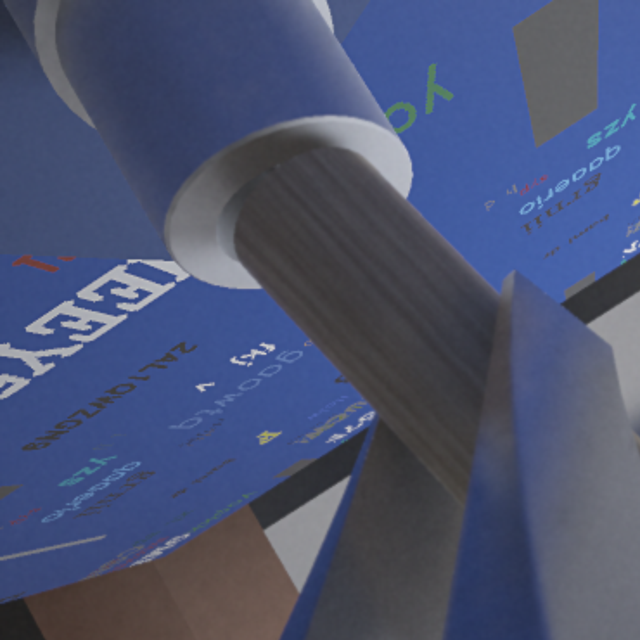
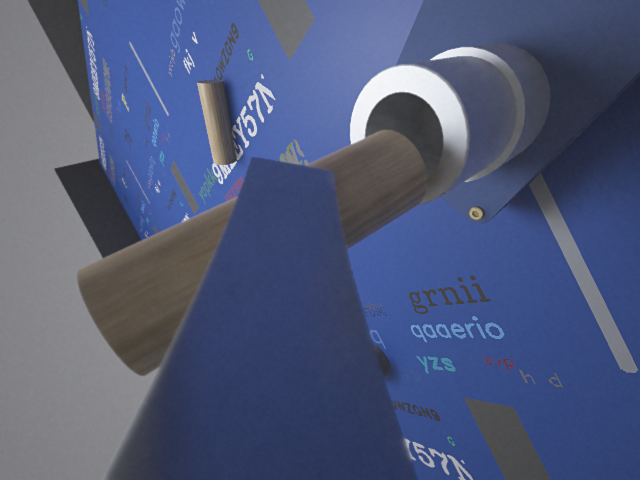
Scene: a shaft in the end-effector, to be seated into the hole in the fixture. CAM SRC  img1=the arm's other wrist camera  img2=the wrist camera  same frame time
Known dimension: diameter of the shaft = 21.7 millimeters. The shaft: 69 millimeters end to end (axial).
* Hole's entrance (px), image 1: (303, 216)
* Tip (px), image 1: (312, 219)
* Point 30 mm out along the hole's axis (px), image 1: (409, 389)
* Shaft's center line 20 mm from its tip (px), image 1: (411, 323)
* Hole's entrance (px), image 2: (400, 141)
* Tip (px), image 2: (393, 171)
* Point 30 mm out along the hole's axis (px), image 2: (317, 173)
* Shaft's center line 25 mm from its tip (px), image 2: (316, 212)
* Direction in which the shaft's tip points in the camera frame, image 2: [0.80, -0.47, 0.38]
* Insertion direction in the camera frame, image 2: [0.72, -0.40, 0.57]
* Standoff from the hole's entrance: 0.005 m
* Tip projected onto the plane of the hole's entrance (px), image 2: (404, 166)
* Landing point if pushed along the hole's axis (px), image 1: (293, 188)
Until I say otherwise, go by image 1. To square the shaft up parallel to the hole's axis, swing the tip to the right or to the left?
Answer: Right
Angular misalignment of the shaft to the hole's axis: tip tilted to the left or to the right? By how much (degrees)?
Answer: 11.1 degrees left
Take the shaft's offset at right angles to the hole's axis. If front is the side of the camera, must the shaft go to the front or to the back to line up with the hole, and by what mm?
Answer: To the back, 7 mm.
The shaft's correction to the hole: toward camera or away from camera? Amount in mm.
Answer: Away from camera, 7 mm.
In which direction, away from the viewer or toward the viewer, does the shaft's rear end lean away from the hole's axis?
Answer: Toward
